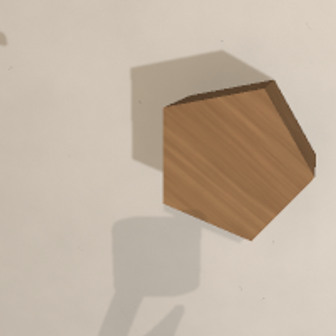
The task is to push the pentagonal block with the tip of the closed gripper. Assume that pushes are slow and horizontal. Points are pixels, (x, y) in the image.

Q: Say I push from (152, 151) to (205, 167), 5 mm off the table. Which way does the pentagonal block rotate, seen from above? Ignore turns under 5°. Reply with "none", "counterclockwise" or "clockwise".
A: counterclockwise
